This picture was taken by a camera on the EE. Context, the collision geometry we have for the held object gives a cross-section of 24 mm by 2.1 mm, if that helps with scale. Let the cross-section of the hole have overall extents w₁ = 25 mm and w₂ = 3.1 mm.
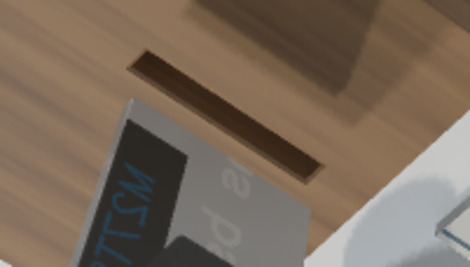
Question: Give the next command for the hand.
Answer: It's lined up and straight, so guide it straight in.
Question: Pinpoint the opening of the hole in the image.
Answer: (228, 118)
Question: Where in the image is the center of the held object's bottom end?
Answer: (219, 158)
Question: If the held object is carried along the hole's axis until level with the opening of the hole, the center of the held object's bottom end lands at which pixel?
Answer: (229, 116)
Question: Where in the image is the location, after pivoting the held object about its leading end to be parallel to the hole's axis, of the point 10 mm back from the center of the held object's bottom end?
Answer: (204, 224)
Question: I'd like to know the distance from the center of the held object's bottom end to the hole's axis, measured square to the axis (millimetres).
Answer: 0
